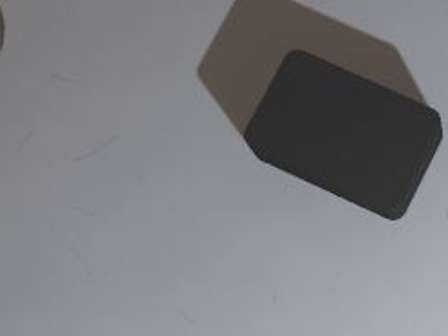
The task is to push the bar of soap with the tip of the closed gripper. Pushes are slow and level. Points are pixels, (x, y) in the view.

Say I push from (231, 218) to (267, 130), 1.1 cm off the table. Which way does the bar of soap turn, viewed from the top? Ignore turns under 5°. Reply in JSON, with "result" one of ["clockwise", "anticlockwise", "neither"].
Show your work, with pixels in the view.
In the view, it goes mostly up.
The center of mass is at (345, 135).
The push's line passes left of the center of mass.
Pushing up, left of the center of mass, turns it clockwise.
Answer: {"result": "clockwise"}
